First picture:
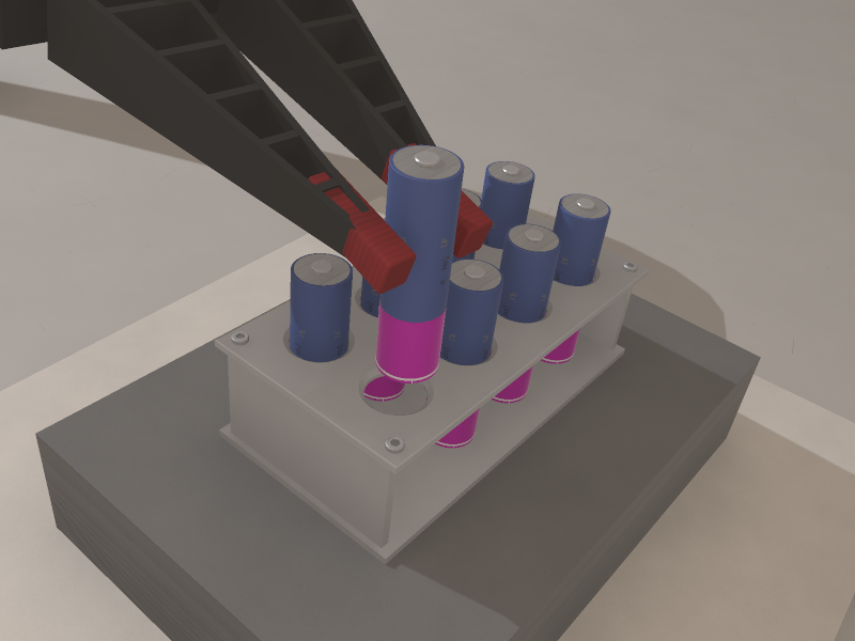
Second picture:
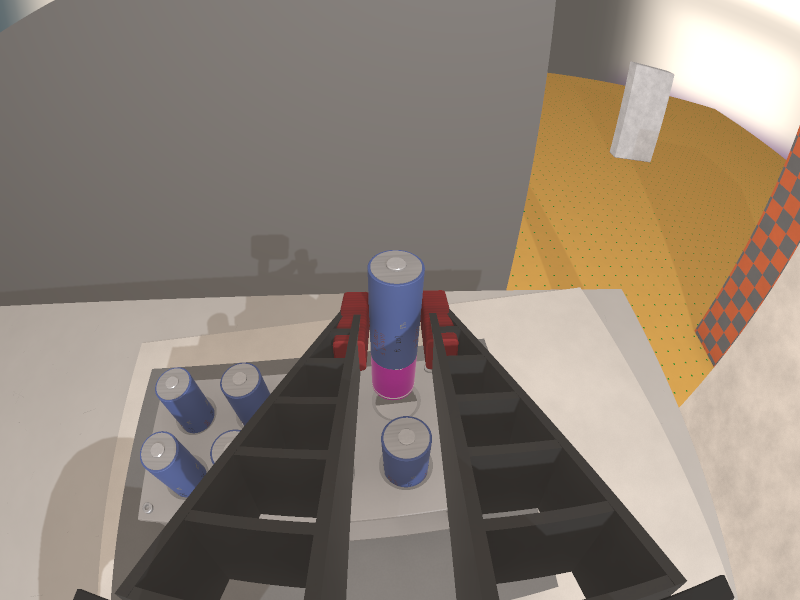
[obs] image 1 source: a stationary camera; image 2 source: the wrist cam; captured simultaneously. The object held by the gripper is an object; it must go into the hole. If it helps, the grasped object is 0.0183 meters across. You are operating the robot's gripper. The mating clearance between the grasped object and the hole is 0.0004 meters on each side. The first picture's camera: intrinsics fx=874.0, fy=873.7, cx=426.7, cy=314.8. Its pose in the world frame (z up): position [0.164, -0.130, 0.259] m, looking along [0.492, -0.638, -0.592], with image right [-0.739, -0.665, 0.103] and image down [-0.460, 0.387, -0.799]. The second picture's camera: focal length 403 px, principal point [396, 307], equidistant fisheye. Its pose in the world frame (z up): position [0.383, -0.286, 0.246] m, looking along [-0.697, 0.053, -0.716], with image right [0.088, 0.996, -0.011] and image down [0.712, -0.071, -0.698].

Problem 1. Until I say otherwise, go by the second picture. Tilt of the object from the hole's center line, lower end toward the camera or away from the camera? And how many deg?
toward, 1°
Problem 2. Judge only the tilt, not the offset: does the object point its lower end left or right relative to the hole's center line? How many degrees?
left, 2°
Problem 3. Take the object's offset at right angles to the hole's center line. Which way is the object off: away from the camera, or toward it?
away
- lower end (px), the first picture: [407, 362]
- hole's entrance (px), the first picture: [396, 389]
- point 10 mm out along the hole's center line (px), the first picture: [399, 363]
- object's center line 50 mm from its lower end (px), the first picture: [421, 214]
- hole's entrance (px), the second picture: [396, 400]
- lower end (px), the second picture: [393, 383]
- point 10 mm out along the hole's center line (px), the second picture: [396, 388]
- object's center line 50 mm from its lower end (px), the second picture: [395, 300]
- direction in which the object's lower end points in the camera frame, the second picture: [-0.02, 0.71, 0.71]
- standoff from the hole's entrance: 11.1 mm
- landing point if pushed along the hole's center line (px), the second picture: [393, 396]
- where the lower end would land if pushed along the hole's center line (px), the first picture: [403, 391]
